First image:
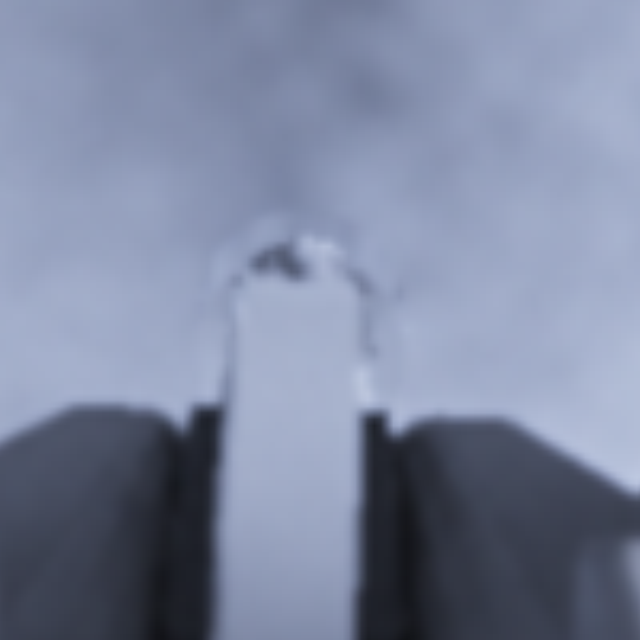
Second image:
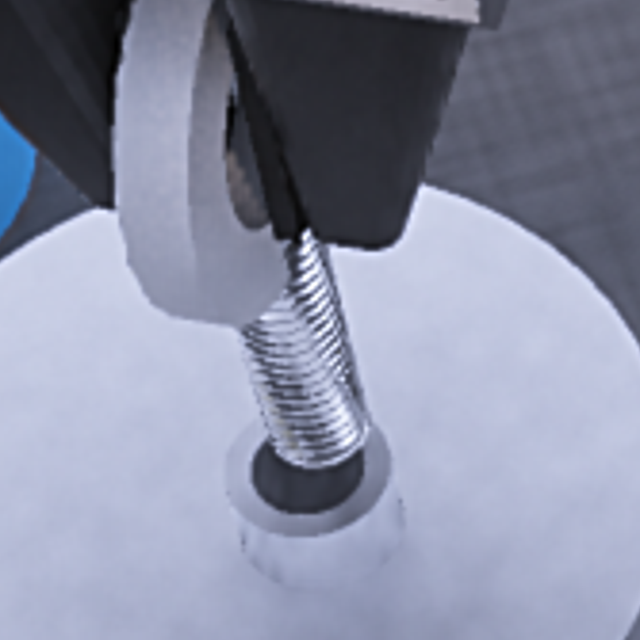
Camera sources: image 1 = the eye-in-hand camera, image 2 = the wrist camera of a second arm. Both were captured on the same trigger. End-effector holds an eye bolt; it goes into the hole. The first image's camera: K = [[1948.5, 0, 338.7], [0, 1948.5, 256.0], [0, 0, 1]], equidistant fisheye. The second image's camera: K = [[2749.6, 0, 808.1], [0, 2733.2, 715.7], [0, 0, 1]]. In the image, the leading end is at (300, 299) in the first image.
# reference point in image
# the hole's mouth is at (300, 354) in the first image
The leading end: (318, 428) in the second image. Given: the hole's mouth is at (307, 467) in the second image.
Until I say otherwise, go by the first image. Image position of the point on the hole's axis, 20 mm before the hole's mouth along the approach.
(297, 513)
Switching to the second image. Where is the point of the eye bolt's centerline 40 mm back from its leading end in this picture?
(218, 60)
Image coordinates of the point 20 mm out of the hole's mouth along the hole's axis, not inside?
(263, 303)
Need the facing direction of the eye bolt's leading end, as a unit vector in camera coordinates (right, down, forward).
[0.00, 0.49, 0.87]
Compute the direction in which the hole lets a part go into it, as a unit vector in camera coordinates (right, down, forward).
[-0.01, 0.49, 0.87]
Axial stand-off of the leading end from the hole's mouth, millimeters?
0.2 mm
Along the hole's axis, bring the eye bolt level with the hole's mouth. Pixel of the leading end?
(319, 429)
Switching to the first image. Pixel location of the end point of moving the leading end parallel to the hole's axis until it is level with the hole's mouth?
(300, 298)
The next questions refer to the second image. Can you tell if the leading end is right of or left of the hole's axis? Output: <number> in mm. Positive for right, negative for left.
+1.6
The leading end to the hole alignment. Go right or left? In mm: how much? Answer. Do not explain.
Left, 1.6 mm
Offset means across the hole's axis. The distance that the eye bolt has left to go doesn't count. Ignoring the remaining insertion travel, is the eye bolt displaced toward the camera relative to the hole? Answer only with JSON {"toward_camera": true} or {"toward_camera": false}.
{"toward_camera": false}
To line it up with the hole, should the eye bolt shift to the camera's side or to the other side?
the camera's side
